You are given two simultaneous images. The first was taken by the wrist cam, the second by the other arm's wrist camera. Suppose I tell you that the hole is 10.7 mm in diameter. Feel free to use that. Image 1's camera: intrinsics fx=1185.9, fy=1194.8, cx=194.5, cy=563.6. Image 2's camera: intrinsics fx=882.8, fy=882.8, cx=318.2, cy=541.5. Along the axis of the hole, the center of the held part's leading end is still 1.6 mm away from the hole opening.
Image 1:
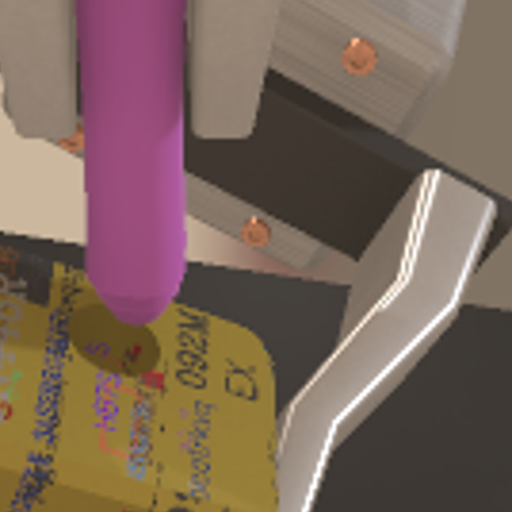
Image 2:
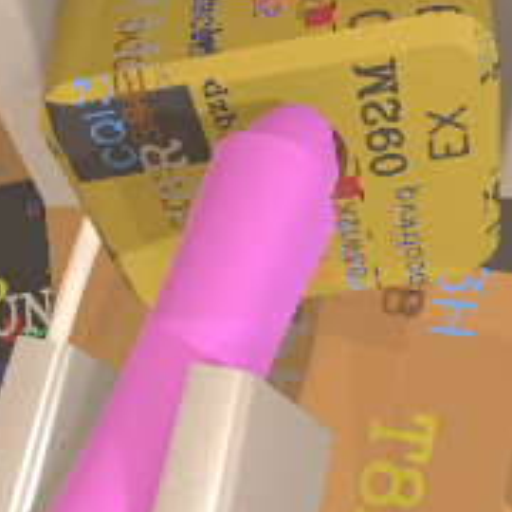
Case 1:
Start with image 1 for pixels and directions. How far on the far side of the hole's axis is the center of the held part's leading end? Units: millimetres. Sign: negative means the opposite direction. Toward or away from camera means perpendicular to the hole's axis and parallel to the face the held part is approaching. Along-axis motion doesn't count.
5
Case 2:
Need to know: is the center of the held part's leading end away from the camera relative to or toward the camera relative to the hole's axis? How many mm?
5 mm away
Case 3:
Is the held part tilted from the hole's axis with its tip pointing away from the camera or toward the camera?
Away
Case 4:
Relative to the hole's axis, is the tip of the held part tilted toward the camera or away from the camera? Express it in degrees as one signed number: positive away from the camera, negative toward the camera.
9
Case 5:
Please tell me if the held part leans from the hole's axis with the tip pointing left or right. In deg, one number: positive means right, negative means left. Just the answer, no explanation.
19
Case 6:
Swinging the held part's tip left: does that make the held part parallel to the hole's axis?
Yes
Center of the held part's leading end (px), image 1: (137, 305)
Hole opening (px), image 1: (114, 339)
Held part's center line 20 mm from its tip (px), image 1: (134, 149)
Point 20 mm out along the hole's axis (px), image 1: (182, 190)
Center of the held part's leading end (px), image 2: (302, 129)
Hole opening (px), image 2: (294, 161)
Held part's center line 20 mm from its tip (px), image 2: (226, 306)
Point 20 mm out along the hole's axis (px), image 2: (293, 321)
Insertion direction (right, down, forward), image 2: [-0.01, -0.90, 0.44]
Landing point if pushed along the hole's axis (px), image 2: (302, 117)
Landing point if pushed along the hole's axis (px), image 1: (132, 316)
